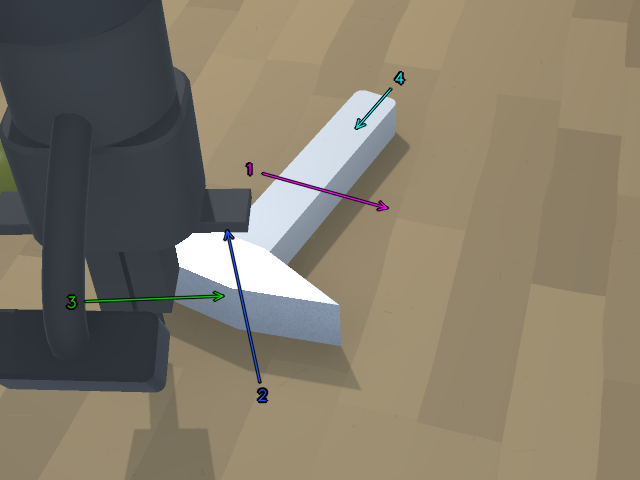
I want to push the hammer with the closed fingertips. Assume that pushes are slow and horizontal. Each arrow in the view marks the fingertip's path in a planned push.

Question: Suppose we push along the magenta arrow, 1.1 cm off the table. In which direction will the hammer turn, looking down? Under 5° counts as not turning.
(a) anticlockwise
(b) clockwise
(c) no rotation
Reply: b

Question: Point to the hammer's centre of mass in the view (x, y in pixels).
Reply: (228, 267)
